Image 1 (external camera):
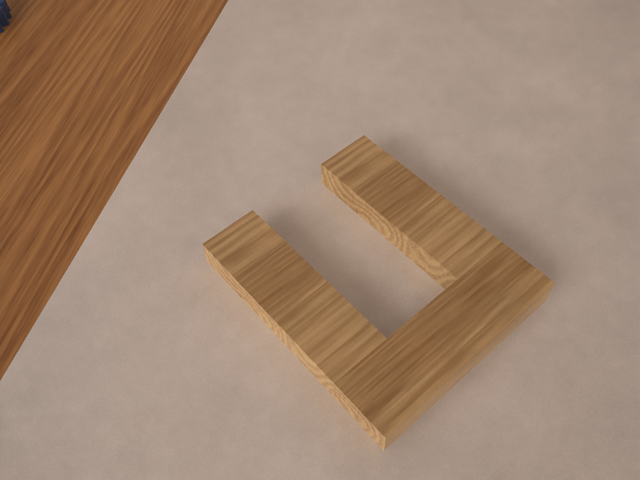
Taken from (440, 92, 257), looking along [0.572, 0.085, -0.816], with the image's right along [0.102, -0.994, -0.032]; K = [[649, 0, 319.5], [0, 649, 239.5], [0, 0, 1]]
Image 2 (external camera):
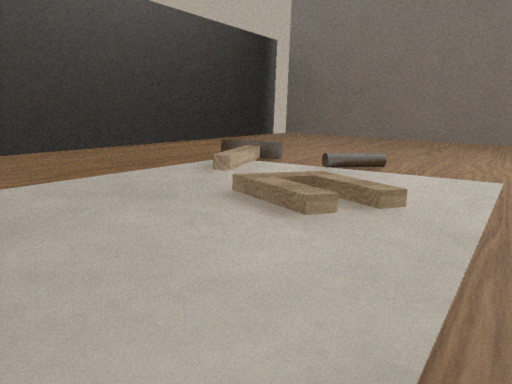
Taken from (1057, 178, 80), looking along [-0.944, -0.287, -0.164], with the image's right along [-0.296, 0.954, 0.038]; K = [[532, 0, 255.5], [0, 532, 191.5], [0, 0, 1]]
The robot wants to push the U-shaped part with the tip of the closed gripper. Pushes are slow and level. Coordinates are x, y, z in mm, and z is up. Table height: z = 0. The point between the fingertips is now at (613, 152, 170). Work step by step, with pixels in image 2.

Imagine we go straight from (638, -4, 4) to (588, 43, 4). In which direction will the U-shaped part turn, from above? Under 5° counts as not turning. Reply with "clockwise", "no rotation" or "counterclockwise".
Center of mass: (310, 188)
Path: (196, 190) to (264, 186)
Looking along the push, its line passes 37 mm left of the center of mass.
Pushing on the left turns it clockwise.
Answer: clockwise
